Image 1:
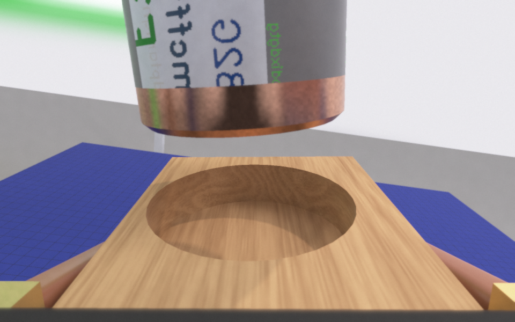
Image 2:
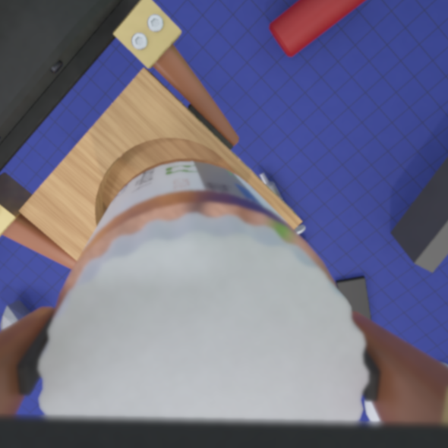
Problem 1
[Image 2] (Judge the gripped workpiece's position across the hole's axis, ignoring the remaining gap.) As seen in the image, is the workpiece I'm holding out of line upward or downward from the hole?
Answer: downward

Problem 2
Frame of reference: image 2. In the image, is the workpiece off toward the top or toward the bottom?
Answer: Bottom

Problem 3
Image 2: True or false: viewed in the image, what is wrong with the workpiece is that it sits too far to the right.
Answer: True

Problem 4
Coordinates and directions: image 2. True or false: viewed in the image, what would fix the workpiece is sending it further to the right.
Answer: False

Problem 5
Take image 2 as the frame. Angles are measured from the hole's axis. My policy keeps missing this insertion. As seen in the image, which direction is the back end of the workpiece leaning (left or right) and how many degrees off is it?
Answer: Right, 4 degrees

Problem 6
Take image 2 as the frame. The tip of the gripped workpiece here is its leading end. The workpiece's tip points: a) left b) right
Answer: a
